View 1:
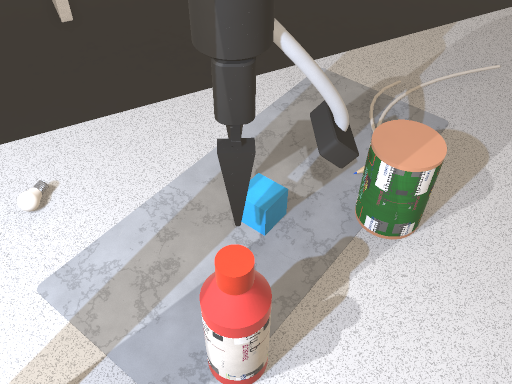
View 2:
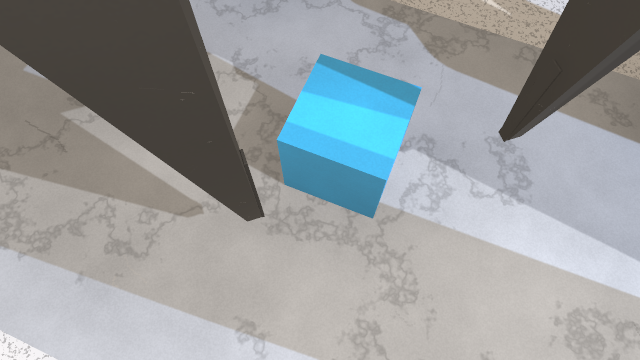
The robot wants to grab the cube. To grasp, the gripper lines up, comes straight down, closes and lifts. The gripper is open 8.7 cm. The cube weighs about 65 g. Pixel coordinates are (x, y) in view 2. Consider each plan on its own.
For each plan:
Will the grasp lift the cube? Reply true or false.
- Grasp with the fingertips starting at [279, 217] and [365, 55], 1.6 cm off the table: true
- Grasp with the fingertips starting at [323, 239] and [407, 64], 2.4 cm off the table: true
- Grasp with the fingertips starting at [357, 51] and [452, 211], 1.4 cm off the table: false
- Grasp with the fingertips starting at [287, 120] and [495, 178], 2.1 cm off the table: true
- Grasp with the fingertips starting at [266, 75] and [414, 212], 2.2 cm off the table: true
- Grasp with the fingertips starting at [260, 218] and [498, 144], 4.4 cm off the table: false
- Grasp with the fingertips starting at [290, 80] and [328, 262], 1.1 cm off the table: false
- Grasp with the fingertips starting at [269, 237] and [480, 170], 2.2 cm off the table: false
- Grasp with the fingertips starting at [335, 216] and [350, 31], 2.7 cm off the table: true
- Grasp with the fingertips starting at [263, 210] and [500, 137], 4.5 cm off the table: false
